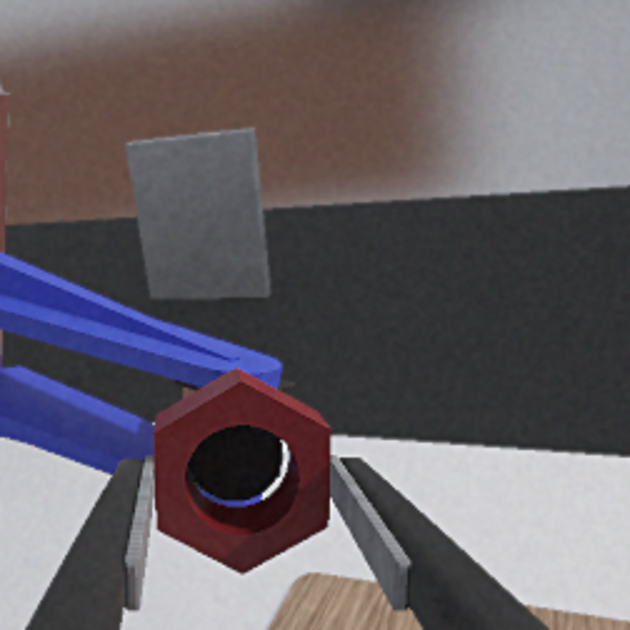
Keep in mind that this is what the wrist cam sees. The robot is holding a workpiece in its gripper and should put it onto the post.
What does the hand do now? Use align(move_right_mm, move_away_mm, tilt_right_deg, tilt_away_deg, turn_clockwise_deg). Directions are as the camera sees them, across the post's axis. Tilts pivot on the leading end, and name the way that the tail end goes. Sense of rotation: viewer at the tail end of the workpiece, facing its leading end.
align(-0.1, 0.0, 0, 0, 0)
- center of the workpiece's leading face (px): (236,457)
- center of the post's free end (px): (236,457)
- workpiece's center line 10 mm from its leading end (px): (240,474)
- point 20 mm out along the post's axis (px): (244,493)
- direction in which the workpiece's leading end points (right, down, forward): [0.04, -0.24, 0.97]
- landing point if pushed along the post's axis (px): (236,457)
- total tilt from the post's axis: 0 degrees
